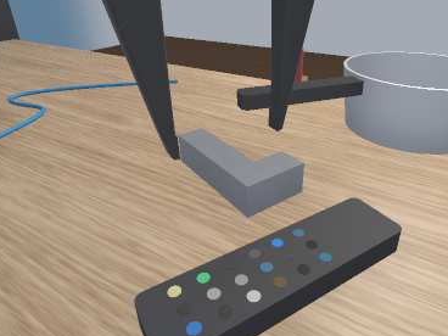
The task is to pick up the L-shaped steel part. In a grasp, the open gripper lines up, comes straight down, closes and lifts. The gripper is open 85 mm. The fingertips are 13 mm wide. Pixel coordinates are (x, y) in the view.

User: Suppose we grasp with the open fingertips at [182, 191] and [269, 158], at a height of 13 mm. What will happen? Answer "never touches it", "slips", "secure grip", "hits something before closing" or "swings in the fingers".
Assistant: secure grip
